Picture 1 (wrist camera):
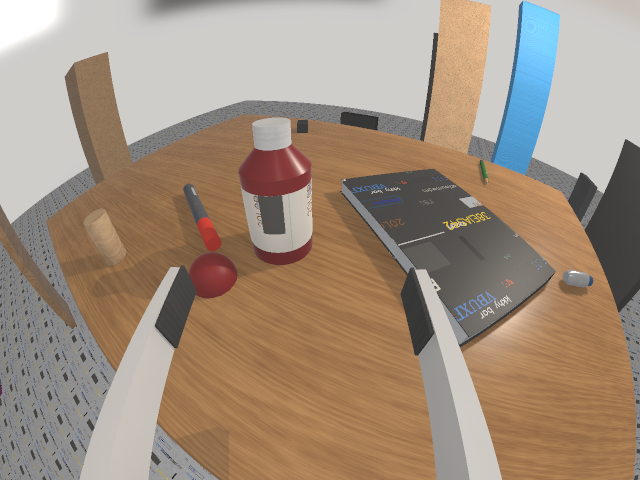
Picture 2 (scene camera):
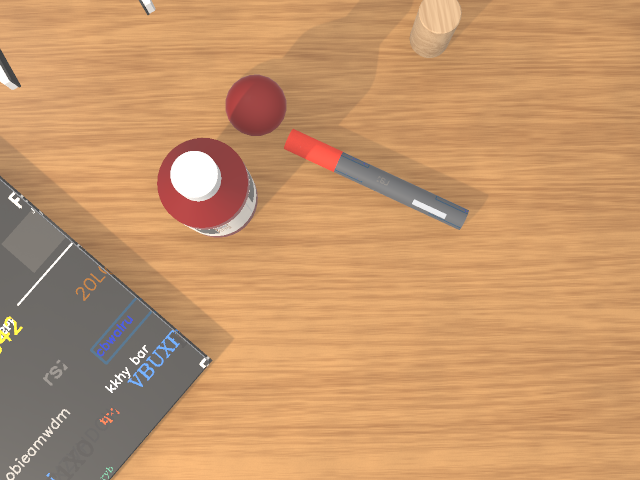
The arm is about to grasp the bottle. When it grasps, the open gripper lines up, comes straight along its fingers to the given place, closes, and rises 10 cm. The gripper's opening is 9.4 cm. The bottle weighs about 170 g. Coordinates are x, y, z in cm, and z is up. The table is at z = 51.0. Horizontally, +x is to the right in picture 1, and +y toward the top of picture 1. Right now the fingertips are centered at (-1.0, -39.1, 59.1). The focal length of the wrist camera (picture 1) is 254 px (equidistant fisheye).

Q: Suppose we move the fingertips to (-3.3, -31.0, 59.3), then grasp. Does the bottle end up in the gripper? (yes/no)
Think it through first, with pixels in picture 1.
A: Open fingertips: (205, 186) and (341, 183)
Their height above the table: 8.3 cm
Way in: clear.
Between the pads: nothing. They close 0.6 cm short of it.
Answer: no

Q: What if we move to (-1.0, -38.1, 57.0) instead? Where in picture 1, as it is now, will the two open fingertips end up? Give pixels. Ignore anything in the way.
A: (210, 289) and (390, 292)

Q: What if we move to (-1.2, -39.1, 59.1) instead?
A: (188, 278) and (401, 281)

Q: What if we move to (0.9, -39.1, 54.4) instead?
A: (251, 333) and (415, 331)

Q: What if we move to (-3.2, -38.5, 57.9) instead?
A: (168, 282) and (351, 288)

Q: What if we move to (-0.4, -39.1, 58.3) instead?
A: (208, 289) and (413, 291)

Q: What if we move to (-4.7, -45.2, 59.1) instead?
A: (80, 381) and (316, 437)

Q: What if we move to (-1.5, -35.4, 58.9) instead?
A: (207, 230) and (378, 230)

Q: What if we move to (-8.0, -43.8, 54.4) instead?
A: (107, 378) and (249, 414)
